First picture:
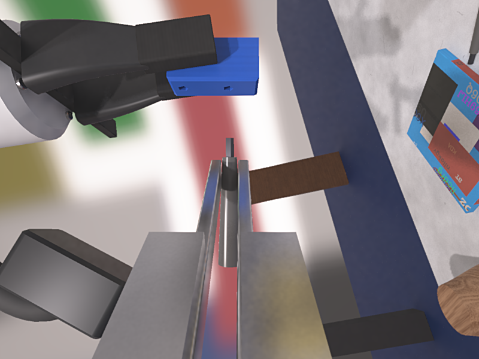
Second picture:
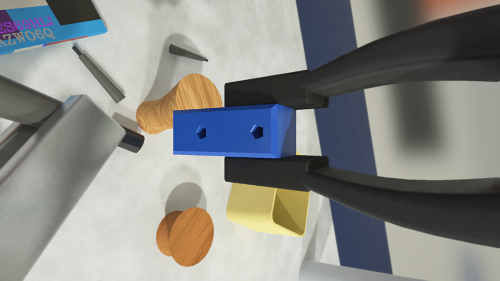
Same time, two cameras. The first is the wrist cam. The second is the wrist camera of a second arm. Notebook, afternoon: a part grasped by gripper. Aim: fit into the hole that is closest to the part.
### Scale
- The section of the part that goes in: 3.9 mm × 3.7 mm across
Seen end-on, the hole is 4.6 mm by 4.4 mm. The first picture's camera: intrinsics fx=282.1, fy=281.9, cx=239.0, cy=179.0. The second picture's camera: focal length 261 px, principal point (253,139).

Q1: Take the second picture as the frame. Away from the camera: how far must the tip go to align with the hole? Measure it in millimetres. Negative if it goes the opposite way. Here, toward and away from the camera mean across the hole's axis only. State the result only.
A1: -0.9
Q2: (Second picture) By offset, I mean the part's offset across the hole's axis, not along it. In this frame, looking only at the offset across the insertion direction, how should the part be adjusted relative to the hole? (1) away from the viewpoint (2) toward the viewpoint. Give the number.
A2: 2
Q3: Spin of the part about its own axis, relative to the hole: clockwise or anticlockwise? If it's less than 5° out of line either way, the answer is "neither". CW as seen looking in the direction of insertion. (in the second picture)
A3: neither
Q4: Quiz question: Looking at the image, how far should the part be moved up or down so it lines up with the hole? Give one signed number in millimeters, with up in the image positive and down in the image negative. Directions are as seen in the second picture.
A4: +3.5 mm
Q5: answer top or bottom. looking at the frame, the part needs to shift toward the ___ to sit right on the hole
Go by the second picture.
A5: top
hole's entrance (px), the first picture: (228,88)
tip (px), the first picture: (229,137)
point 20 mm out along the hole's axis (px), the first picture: (227,127)
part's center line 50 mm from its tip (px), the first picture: (230,242)
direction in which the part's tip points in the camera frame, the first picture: [-0.01, -0.99, -0.12]
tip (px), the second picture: (137,143)
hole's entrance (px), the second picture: (201,132)
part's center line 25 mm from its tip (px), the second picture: (29,106)
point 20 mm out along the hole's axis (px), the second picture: (158,131)
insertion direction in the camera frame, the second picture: [0.44, 0.00, 0.90]
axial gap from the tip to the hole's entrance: 26.4 mm
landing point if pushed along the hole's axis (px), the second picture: (199,142)
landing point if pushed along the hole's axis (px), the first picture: (229,84)
